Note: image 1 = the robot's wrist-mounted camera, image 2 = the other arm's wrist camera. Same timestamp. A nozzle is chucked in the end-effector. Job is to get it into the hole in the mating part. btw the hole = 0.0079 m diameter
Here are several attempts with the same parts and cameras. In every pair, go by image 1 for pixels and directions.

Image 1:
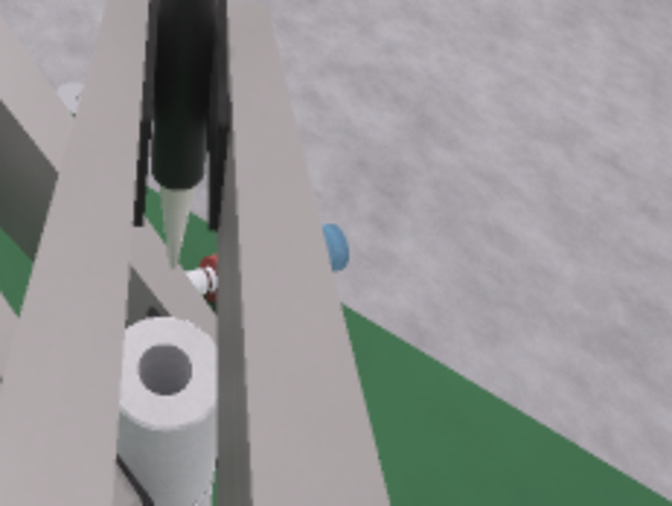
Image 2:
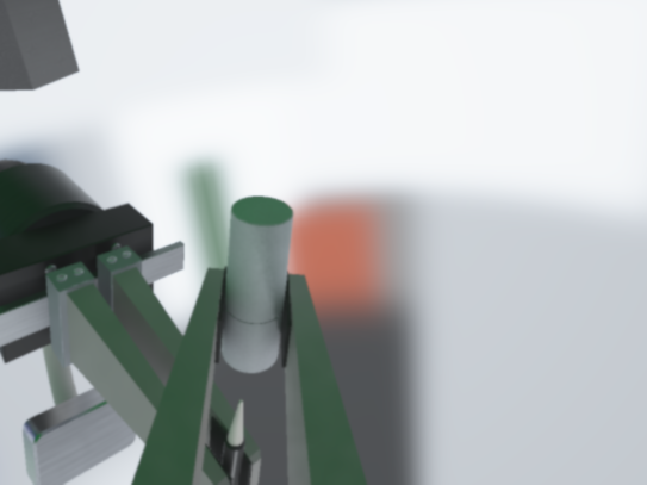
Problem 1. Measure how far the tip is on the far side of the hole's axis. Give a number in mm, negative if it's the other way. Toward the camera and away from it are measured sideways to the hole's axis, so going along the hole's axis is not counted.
-1.6
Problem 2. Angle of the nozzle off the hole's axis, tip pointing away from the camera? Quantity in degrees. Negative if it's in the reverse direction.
2.6
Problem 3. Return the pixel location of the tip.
[172, 266]
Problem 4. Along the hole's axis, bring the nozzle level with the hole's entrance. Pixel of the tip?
[162, 379]

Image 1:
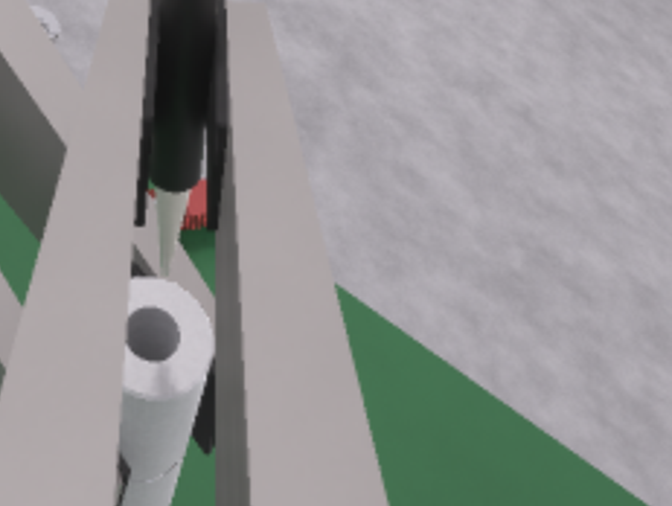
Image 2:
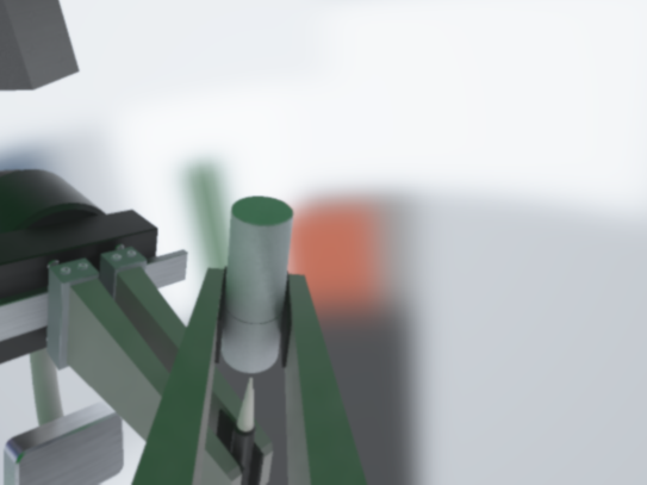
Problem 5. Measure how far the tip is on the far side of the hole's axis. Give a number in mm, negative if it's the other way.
1.6
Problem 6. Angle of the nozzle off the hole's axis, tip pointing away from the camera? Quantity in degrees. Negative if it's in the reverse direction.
-2.4
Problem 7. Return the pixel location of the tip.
[165, 273]
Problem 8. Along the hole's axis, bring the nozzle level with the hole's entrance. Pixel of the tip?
[152, 322]

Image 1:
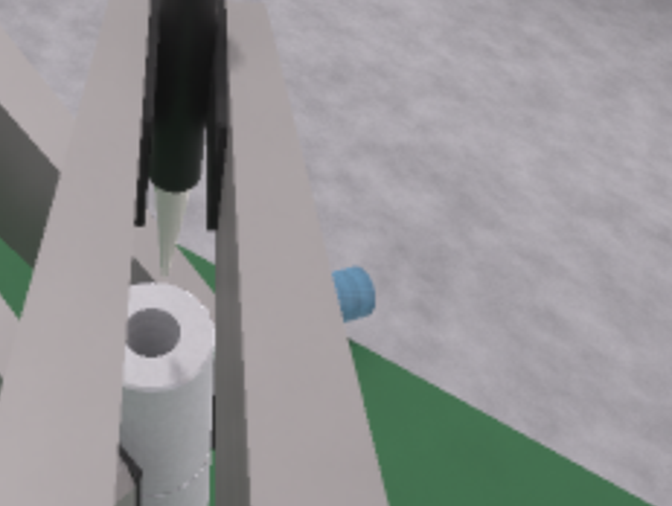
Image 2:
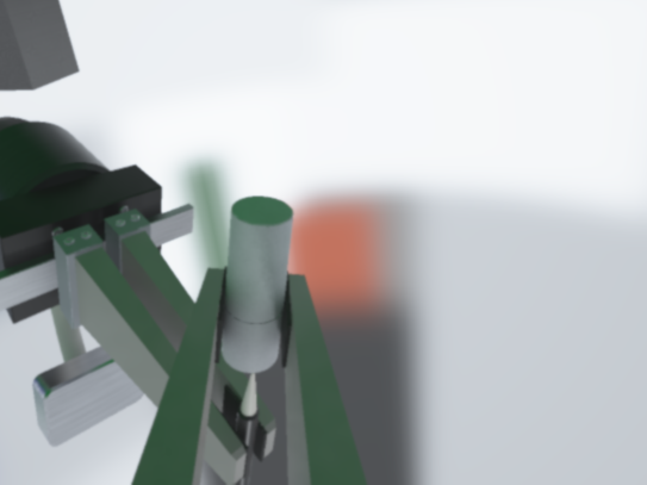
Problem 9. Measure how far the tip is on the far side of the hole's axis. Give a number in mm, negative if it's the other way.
0.7
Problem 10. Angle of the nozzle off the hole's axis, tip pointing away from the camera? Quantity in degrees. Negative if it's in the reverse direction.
4.5
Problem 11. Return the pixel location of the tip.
[165, 273]
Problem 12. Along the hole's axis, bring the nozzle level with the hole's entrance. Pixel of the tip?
[163, 327]
